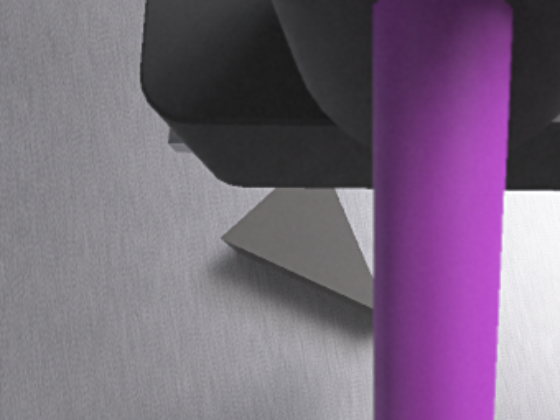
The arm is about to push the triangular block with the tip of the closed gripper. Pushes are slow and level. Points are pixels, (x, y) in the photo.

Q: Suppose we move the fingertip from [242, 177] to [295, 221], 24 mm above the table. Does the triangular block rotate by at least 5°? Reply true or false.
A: false
